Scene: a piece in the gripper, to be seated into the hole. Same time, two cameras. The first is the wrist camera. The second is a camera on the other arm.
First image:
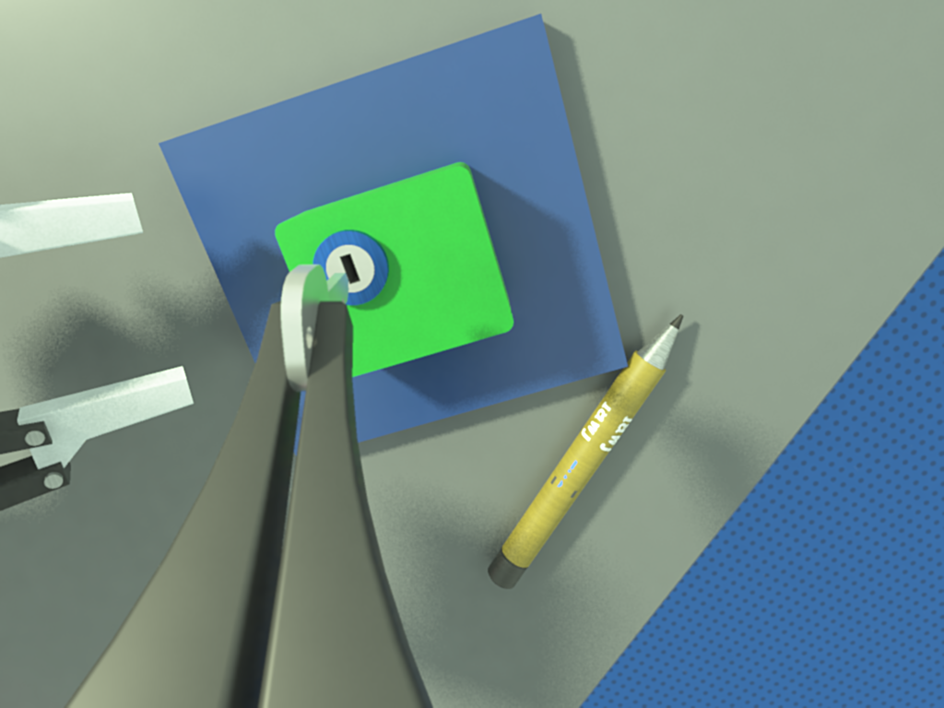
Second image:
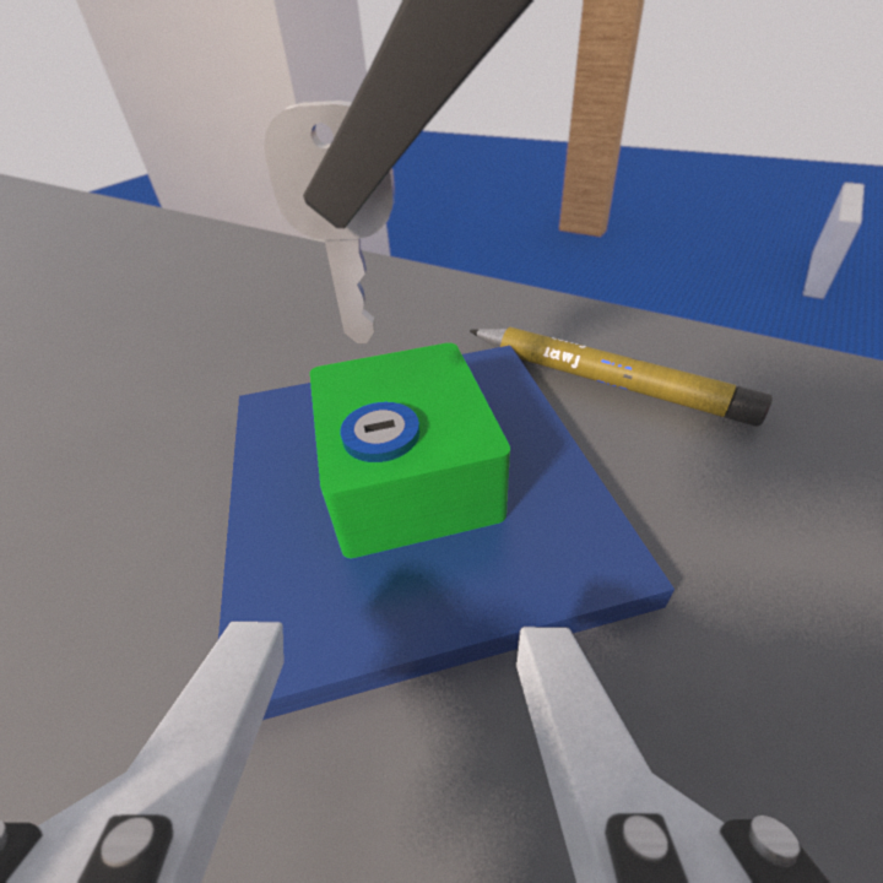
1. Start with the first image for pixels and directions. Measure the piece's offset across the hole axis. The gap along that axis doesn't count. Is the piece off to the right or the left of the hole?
It's off to the right.

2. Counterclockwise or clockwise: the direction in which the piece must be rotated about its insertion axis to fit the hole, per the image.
counterclockwise

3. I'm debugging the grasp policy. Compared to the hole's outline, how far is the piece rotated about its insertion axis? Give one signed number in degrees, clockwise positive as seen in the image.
17°

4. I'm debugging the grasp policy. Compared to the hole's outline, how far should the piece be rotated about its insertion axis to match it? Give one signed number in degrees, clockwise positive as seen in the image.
-17°

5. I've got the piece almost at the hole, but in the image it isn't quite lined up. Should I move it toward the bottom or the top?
bottom

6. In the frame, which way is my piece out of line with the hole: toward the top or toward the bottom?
top
